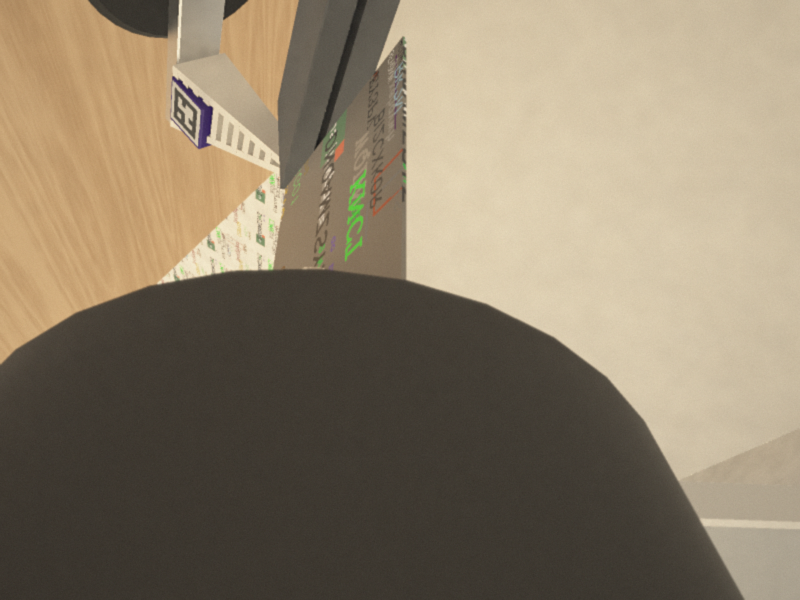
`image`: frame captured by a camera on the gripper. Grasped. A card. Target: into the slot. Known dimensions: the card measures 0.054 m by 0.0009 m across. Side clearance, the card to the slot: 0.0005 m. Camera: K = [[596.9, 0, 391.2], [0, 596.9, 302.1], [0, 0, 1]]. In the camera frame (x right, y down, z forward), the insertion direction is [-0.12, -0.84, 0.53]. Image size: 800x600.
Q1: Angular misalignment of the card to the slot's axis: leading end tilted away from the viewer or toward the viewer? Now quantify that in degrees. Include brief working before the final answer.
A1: Leading end at (338,122)
30 mm back along its center line: (328,217)
If it were straight, that would be at (348,219)
The difference has a component of 2.4 px toward the viewer
At about 3.15 px/mm, that's 2.4 / 3.15 = 0.8 mm
Its rear end leans asin(0.8 / 30) = 2° that way, so its leading end points away from the viewer
Answer: 2° away
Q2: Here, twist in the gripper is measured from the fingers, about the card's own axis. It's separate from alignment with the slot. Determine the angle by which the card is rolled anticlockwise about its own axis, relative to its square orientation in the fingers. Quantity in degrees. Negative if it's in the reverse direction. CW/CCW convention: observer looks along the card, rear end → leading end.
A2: -30
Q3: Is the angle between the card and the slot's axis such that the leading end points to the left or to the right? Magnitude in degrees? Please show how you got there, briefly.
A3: Leading end at (338,122)
30 mm back along its center line: (328,217)
If it were straight, that would be at (348,219)
The difference has a component of 19.7 px to the left
At about 4.78 px/mm, that's 19.7 / 4.78 = 4.1 mm
Its rear end leans asin(4.1 / 30) = 8° that way, so its leading end points to the right
Answer: 8° right
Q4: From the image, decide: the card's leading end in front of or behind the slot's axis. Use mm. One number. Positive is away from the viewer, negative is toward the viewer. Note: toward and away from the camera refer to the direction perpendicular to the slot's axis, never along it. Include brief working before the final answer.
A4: Leading end at (338,122), slot at (340,73)
Gap along the axis ≈ 9.8 mm
Pushed straight in, it lands at (335,95)
Its miss has a component of 20.9 px away from the viewer
Scale that way ≈ 3.51 px/mm
Offset = 20.9 / 3.51 = 6.0 mm
Answer: 6.0
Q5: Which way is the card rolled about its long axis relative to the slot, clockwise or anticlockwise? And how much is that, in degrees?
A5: 16° clockwise
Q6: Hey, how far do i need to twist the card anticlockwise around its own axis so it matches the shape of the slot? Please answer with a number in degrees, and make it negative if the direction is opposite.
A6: 16
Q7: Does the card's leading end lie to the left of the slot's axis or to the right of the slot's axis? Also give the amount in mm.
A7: 2.0 mm left
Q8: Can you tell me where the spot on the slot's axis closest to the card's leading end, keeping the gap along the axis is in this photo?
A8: (344,101)
